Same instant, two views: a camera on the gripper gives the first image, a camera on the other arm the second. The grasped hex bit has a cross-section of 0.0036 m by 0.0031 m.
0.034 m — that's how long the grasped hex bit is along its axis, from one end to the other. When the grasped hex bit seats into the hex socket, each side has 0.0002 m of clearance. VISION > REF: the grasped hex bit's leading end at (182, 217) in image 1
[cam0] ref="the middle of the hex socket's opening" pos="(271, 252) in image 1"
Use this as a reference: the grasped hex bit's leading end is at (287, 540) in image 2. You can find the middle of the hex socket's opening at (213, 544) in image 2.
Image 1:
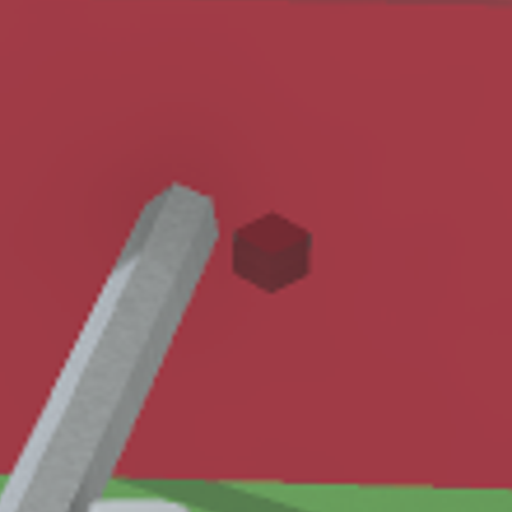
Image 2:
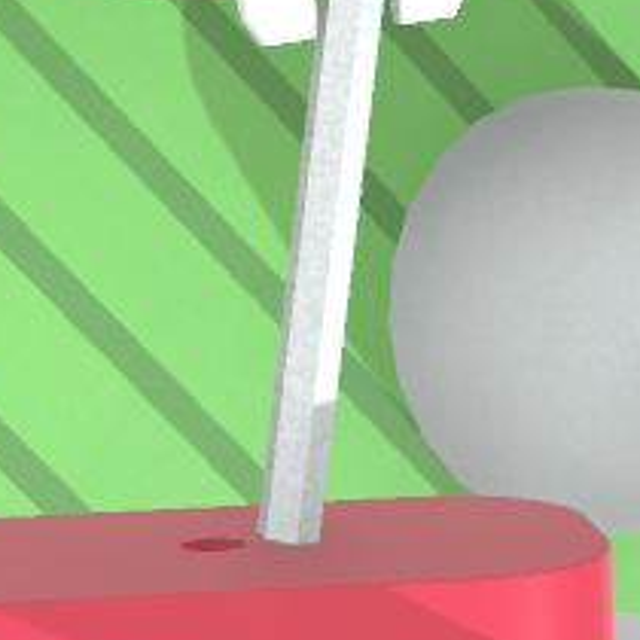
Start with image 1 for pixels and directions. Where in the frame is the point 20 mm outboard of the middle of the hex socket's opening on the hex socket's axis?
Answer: (265, 456)
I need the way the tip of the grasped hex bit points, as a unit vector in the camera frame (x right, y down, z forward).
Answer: [0.22, -0.29, 0.93]
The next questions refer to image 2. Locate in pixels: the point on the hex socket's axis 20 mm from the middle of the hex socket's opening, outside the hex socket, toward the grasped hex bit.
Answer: (199, 188)
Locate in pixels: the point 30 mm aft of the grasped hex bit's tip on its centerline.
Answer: (351, 3)
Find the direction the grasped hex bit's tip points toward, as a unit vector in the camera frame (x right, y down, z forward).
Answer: [-0.12, 0.99, 0.00]
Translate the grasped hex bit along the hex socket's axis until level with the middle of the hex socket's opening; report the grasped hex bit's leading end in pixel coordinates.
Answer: (287, 547)
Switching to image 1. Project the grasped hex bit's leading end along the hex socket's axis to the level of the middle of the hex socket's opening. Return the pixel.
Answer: (183, 214)
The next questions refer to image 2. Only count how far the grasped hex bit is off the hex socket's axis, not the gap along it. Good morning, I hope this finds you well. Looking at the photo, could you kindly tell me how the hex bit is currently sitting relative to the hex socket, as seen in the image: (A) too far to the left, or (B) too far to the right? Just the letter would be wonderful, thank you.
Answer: B
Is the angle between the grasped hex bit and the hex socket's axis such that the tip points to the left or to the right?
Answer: left
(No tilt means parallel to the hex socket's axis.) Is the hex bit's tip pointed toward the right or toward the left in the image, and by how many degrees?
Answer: Toward the left, 9°
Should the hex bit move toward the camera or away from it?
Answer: away
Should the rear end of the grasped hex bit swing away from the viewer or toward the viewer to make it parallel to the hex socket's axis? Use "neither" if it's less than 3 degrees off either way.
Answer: neither
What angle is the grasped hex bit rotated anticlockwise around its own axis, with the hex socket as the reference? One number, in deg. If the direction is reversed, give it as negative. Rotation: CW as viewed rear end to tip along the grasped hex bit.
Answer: 11
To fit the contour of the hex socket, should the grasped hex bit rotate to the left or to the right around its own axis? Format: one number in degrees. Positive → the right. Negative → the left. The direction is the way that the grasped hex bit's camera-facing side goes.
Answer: -11
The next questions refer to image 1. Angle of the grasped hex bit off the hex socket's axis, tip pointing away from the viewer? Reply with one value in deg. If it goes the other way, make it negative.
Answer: -1
